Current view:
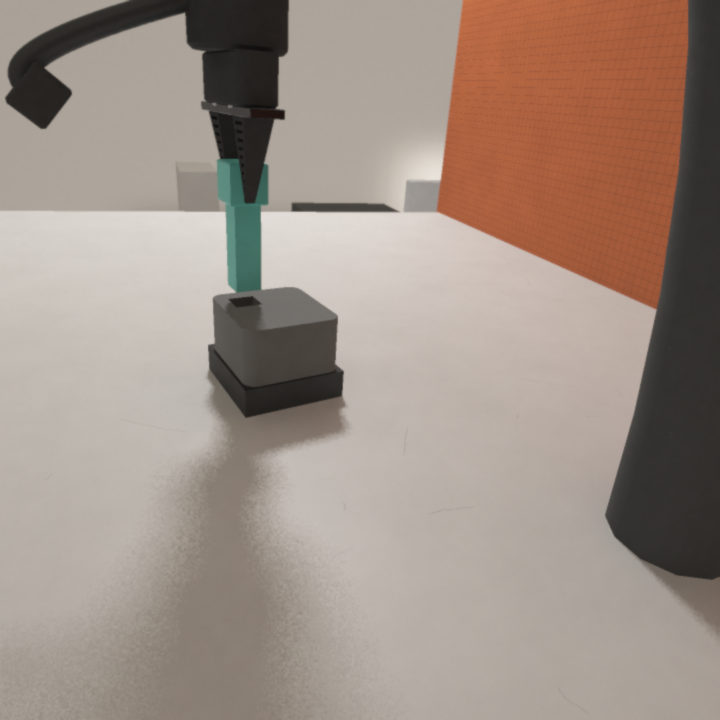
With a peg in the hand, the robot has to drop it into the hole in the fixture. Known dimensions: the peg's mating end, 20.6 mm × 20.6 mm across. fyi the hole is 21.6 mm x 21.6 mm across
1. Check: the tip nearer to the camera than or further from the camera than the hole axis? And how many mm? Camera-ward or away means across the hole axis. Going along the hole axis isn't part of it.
Hard to tell from this view: somewhere between 8.0 mm nearer and 2.0 mm further. I'd look again from closer, or from another side.

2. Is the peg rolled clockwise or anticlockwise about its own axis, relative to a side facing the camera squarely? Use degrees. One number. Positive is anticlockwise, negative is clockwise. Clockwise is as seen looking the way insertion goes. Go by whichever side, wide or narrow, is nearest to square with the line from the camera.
+20

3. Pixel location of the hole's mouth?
(244, 301)

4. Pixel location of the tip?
(244, 287)

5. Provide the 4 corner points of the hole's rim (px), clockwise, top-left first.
(227, 298), (252, 296), (262, 304), (236, 307)

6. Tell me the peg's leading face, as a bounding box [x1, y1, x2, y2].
[227, 282, 261, 292]

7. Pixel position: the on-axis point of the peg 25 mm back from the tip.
(244, 256)

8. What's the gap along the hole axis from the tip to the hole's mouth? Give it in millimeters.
12.1 mm

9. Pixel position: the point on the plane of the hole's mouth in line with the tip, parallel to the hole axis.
(244, 301)

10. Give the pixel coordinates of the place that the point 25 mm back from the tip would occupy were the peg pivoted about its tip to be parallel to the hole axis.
(244, 256)
